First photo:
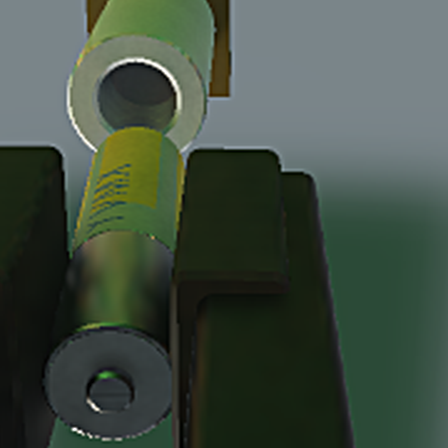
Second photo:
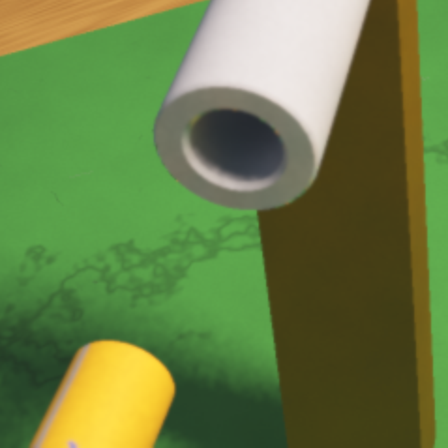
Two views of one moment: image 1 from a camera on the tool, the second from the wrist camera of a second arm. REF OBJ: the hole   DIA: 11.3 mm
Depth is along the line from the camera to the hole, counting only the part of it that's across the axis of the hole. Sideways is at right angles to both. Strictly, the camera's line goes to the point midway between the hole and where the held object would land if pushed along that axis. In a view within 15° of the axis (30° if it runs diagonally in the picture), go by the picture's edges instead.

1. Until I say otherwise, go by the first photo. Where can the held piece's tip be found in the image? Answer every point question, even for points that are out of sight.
[138, 169]

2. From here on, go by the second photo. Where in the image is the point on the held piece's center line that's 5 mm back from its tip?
[105, 417]

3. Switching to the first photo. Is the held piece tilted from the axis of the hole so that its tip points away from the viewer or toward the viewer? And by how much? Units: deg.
away, 1.0°

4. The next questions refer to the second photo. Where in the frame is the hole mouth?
[234, 150]

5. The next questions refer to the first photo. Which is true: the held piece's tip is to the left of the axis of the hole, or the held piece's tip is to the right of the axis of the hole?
right

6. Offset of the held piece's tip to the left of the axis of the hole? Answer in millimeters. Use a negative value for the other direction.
-2.4

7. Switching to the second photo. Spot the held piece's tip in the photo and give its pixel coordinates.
[124, 374]

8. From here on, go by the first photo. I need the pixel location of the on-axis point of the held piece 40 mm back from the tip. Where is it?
[114, 357]

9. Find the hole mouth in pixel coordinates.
[136, 101]

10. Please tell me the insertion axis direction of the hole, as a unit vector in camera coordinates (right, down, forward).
[0.00, -0.42, 0.91]

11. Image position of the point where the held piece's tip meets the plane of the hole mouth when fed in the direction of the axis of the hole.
[159, 87]

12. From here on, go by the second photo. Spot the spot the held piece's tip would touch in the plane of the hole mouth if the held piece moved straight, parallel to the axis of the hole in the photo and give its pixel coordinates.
[210, 161]

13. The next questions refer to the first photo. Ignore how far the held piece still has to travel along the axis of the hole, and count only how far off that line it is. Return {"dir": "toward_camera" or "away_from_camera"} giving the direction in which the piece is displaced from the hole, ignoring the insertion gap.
{"dir": "toward_camera"}

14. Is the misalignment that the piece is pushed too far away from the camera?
No

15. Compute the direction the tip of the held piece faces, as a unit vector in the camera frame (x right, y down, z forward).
[-0.05, -0.42, 0.91]

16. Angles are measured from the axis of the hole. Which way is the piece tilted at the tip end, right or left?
Left

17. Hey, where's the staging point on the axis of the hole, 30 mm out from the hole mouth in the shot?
[112, 183]
